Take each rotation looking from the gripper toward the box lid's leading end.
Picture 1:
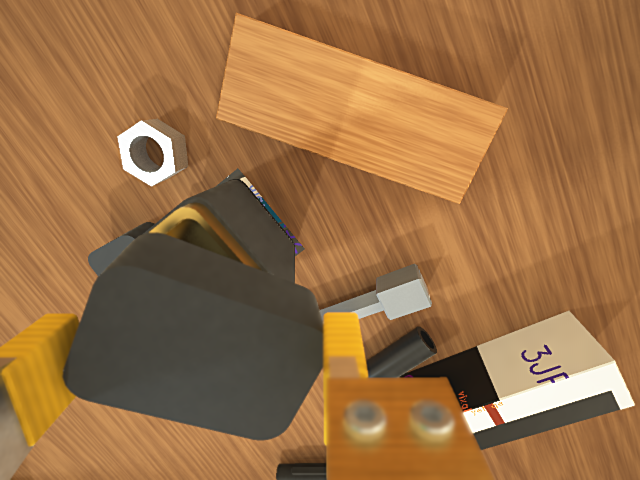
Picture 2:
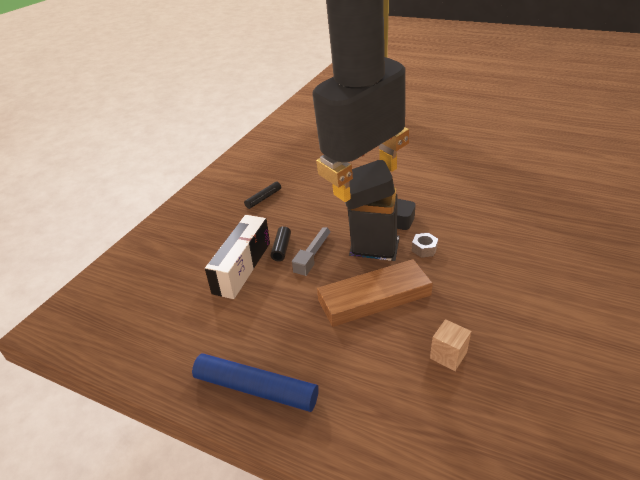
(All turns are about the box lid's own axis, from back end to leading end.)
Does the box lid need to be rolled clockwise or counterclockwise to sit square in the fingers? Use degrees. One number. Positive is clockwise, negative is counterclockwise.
-27.3
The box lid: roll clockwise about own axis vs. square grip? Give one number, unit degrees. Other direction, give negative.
27.3
